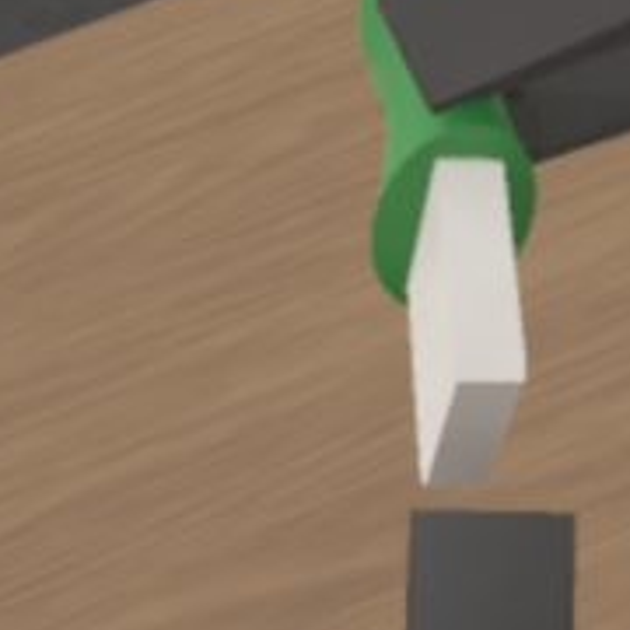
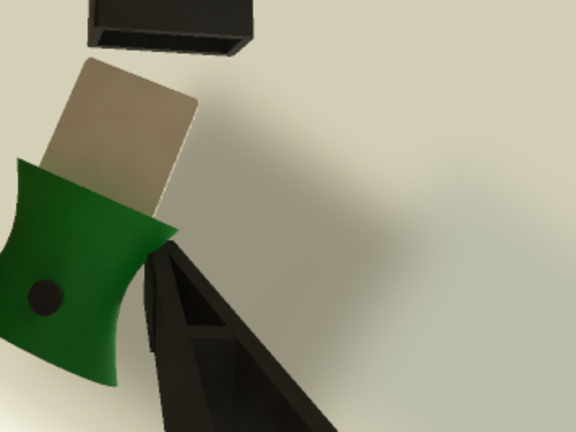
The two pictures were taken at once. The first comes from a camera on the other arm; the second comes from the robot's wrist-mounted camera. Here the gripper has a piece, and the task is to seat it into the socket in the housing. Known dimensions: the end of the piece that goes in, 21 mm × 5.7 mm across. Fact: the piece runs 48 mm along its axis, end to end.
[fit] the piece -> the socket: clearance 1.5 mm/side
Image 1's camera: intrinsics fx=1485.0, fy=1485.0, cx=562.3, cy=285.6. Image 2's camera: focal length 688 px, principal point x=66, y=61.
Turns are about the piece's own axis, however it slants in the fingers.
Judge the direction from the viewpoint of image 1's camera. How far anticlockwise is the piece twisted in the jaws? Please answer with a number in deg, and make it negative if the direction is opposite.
-8
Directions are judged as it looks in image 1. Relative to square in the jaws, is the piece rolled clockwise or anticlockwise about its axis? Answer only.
Clockwise
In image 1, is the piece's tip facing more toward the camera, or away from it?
Toward
